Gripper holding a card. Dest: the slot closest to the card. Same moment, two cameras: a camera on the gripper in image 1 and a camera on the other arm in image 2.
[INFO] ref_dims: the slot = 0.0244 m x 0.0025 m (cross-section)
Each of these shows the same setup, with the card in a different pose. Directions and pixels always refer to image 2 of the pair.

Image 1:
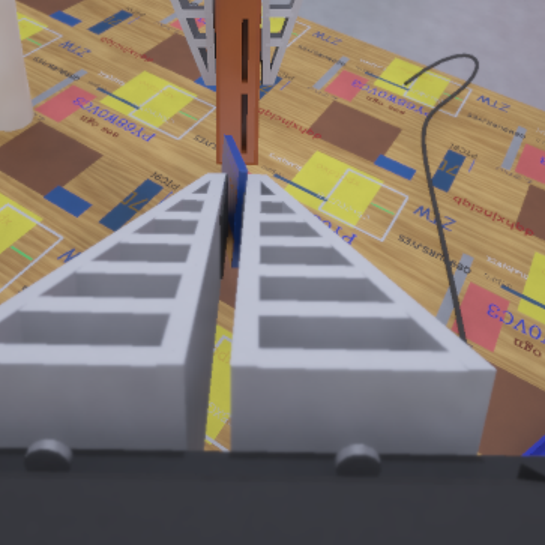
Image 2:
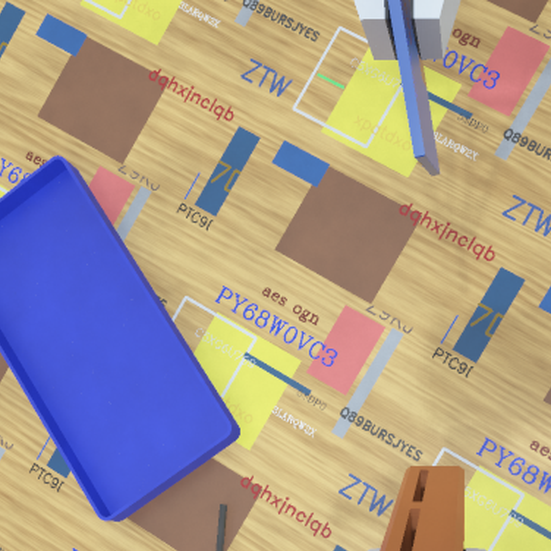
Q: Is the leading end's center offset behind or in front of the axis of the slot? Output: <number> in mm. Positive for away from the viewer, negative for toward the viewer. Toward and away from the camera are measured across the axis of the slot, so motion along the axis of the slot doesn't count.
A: -1.9
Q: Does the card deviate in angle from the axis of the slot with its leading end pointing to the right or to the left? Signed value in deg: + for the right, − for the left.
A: 10
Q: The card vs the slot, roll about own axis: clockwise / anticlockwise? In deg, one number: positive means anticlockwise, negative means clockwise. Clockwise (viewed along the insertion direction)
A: -4
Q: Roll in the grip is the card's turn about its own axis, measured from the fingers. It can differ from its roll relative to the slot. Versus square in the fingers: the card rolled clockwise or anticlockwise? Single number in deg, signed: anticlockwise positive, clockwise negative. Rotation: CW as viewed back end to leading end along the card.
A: -4

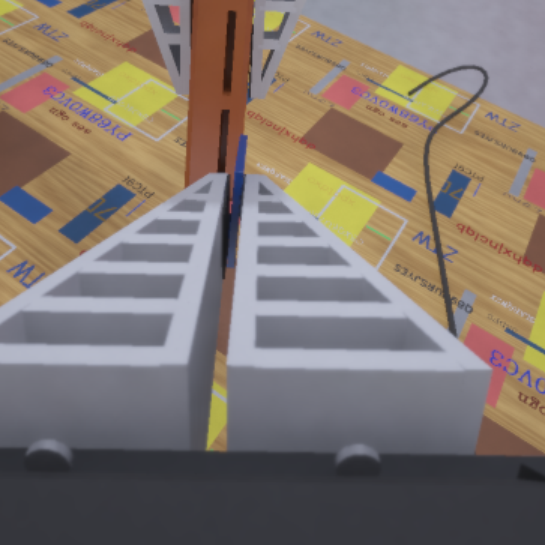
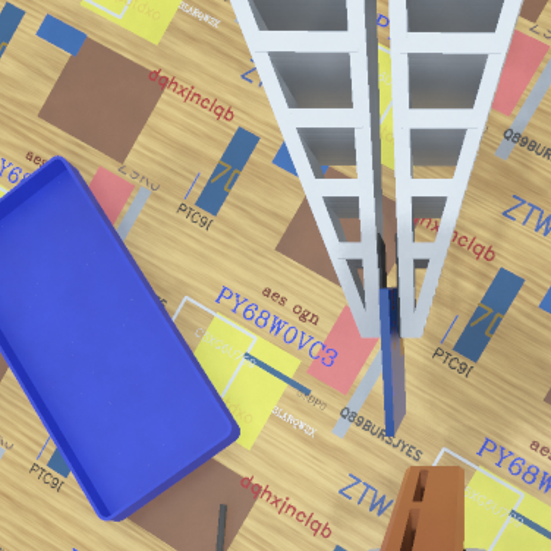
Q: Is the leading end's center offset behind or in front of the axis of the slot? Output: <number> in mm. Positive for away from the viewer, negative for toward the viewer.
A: 3.6
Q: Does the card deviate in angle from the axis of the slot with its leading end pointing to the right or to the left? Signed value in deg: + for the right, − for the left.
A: 0
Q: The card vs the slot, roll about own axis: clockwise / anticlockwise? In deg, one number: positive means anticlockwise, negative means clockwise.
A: -1
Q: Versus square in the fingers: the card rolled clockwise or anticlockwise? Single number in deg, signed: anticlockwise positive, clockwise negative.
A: -4

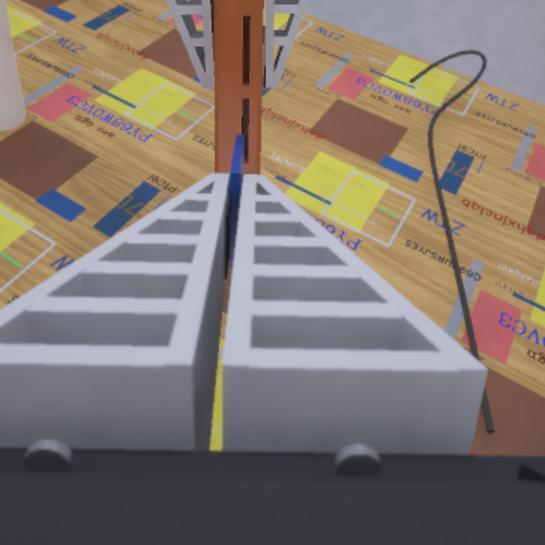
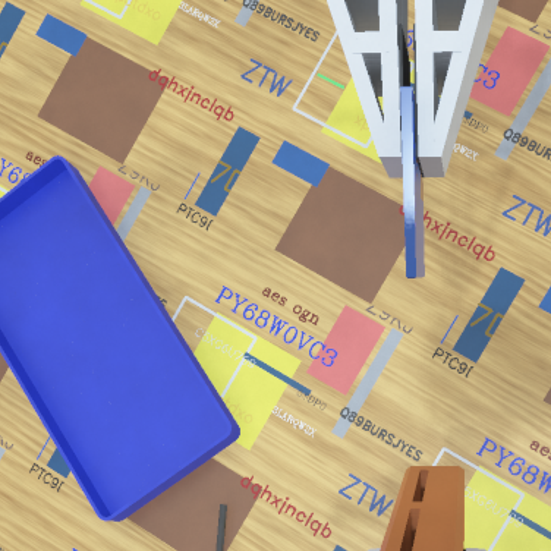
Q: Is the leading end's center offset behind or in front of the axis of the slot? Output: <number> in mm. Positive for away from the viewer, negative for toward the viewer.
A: 0.0
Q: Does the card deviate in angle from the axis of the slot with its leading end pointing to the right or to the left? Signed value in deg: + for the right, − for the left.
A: 0
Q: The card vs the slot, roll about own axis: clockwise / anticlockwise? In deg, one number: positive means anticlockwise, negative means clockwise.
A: 0
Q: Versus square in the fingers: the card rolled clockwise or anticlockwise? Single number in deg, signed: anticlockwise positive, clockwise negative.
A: 0

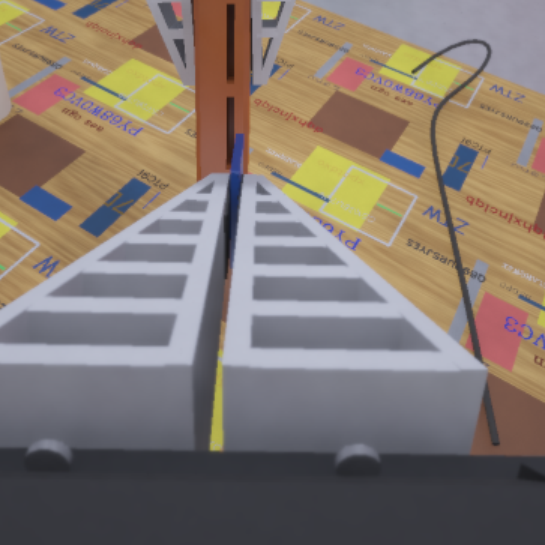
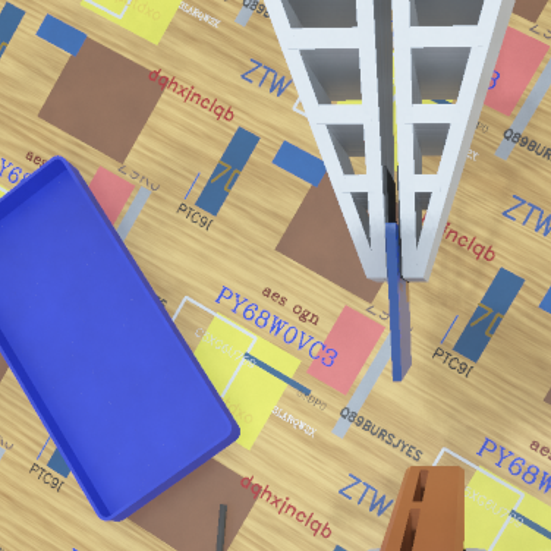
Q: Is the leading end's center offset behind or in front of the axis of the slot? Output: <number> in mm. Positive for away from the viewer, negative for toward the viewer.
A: 4.2
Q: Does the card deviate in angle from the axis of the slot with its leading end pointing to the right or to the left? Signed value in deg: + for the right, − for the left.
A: 0
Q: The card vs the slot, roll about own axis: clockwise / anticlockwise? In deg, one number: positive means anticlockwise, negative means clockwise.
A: 0
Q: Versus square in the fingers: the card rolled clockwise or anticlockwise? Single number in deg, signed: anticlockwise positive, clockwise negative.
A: 0

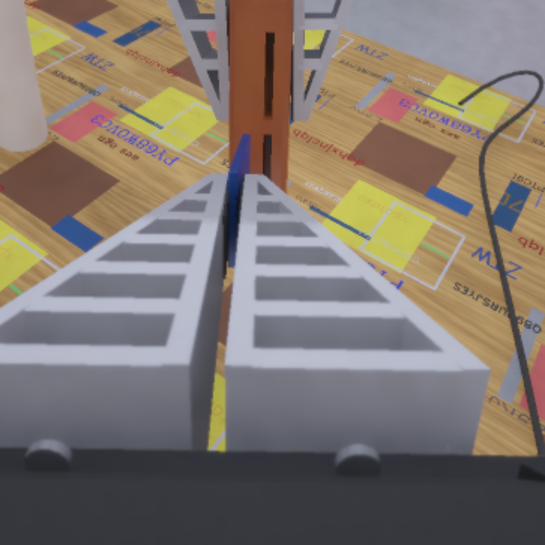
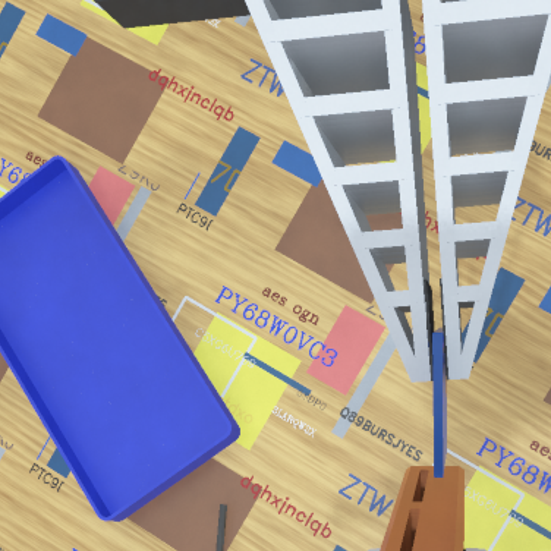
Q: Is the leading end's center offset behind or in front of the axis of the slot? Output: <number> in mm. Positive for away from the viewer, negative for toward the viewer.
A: -2.1
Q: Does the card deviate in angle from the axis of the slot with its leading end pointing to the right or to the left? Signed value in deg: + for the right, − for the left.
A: 0
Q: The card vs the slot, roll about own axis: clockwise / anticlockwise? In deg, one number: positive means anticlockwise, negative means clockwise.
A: 0
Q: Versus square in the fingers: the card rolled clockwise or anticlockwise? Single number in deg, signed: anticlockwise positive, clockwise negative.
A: 0
